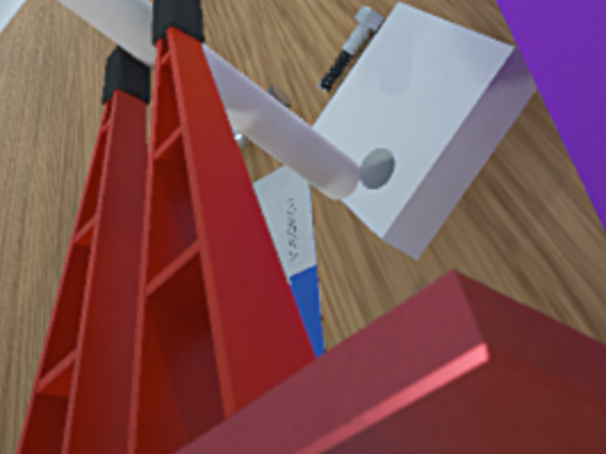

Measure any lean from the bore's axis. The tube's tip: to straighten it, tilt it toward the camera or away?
Toward, by 3°.
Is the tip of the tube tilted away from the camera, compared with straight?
Yes
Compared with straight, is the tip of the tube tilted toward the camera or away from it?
The tip is tilted 3° away from the camera.
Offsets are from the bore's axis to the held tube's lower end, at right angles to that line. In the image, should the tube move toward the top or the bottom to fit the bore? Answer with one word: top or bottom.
top
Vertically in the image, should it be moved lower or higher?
Higher
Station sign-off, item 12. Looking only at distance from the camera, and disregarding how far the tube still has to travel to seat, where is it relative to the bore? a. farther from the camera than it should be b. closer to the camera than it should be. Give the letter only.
b
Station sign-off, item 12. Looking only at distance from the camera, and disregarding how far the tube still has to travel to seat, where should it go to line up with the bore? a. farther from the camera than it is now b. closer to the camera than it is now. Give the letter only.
a
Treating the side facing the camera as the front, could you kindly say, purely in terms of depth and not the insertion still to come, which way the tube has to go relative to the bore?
Toward the back
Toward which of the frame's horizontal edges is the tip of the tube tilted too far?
Toward the bottom edge
